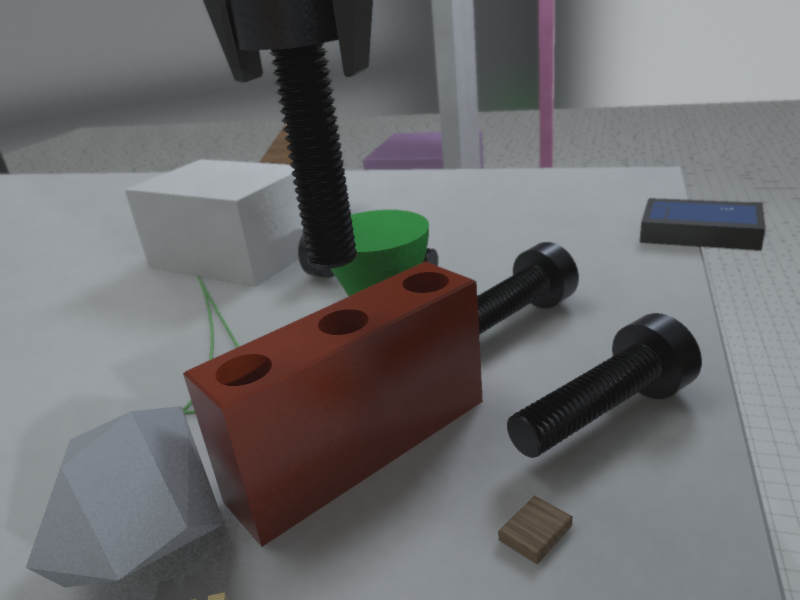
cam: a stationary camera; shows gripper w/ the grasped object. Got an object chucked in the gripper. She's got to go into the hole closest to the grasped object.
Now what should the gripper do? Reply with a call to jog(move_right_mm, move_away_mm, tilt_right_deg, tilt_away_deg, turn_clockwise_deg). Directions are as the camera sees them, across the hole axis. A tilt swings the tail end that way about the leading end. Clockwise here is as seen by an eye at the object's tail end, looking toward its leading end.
jog(0.0, 0.0, 0, 0, 0)

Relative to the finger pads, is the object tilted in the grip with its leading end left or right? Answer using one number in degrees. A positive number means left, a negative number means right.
0
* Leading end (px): (332, 258)
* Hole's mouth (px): (343, 321)
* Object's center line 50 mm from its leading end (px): (311, 131)
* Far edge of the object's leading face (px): (331, 250)
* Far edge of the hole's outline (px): (341, 310)
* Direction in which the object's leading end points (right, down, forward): [0.10, 0.88, 0.46]
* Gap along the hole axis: 28.5 mm
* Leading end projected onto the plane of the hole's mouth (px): (343, 321)
